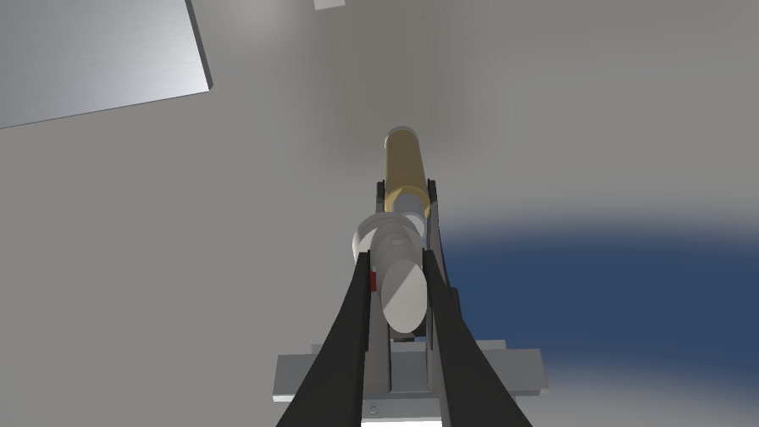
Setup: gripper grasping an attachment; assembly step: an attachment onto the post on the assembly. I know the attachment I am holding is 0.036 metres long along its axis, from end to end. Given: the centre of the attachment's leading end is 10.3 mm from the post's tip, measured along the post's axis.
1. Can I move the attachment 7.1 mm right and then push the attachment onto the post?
Not yet. Swing the attachment's rear end 7 degrees left and 3 degrees away from the camera, pivoting on its leading end. Then make that move, and slide it straight on.
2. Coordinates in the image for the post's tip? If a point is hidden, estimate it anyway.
(409,229)
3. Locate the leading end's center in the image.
(386,243)
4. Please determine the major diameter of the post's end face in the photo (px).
30 px
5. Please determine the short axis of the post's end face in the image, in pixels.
28 px
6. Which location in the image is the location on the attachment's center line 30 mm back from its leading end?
(400,285)
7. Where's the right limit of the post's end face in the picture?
(424,228)
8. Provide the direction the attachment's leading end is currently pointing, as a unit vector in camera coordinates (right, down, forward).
[-0.11, -0.29, 0.95]
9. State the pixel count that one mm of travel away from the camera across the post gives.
3.0
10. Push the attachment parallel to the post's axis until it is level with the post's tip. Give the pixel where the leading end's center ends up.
(386,230)
